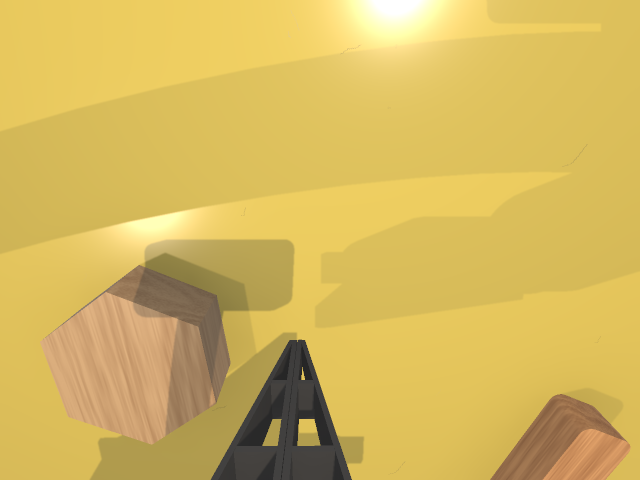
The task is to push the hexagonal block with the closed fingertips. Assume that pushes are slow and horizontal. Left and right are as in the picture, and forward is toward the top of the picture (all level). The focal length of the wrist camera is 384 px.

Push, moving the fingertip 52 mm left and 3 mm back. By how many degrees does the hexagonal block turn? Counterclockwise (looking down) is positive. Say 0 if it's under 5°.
0
